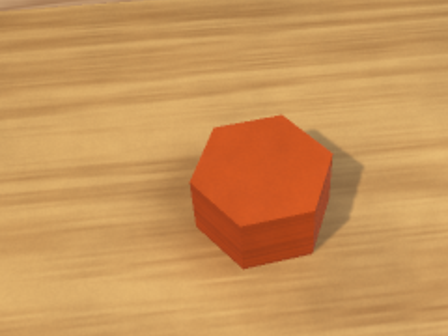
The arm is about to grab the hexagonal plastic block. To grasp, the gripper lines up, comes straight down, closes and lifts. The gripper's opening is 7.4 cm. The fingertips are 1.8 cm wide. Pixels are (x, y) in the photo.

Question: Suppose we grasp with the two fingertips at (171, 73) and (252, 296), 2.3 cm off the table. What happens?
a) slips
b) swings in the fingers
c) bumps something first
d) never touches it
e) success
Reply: d
